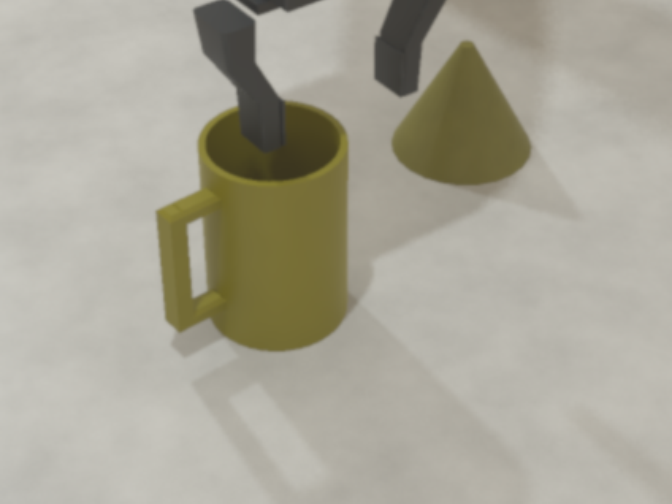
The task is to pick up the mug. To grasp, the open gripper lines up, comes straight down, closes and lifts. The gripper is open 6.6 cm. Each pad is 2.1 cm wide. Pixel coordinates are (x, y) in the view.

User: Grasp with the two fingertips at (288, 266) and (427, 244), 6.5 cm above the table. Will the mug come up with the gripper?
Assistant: No
